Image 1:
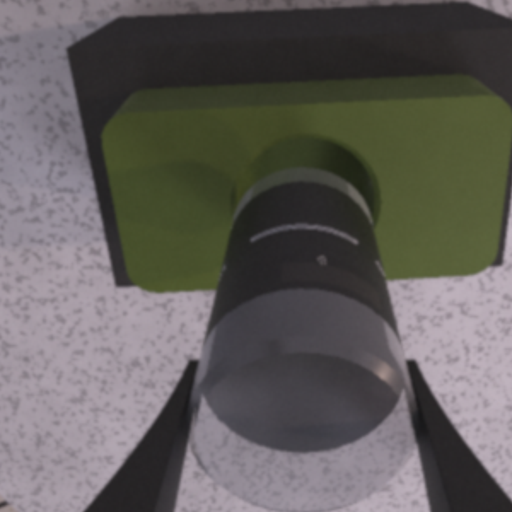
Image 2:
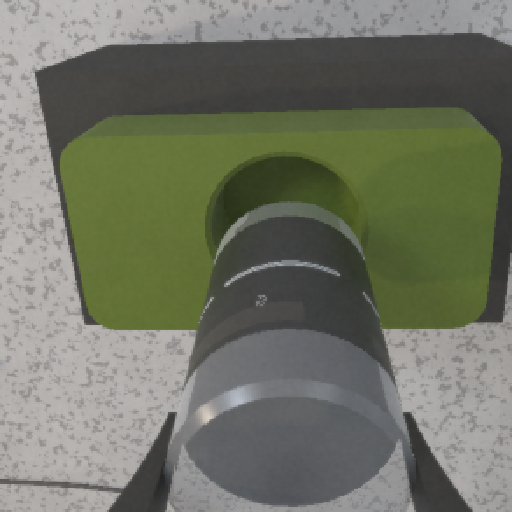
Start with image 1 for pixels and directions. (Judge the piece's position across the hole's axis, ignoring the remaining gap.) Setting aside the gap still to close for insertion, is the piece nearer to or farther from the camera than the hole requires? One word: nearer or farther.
nearer
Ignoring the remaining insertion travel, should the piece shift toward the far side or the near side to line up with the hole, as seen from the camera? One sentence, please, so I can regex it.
It should shift toward the far side.
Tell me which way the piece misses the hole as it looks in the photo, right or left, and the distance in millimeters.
Left, 2 millimeters
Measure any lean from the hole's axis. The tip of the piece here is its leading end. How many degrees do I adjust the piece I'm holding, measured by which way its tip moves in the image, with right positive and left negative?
-3°
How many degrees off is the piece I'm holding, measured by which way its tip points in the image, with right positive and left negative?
3°
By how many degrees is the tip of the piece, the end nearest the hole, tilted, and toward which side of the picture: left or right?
3° to the right
